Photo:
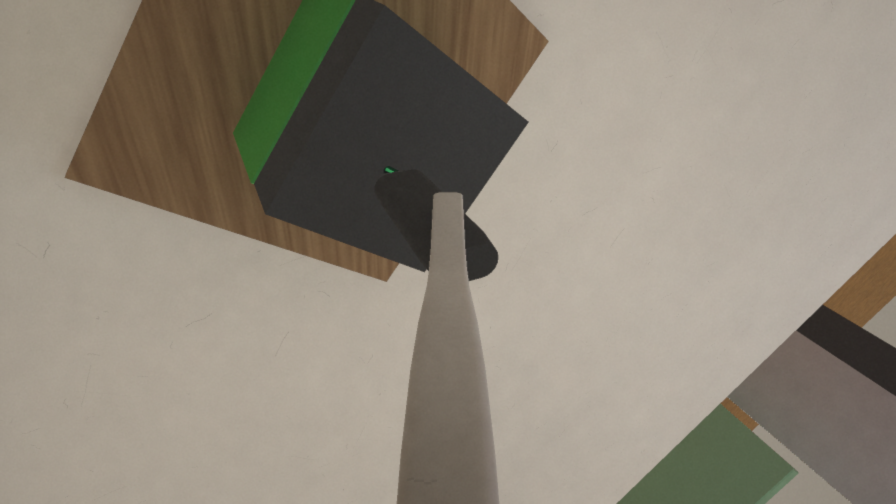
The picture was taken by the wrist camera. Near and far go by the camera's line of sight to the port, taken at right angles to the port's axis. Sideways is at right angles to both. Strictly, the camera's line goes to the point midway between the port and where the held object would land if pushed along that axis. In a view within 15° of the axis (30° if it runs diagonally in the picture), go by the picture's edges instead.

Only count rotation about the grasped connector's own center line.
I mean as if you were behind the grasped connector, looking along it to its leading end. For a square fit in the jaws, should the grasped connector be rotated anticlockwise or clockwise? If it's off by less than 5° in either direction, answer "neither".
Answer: neither

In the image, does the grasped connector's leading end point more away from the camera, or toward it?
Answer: away

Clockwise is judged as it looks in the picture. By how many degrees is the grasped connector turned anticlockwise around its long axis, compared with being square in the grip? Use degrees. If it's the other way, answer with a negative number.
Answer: 0
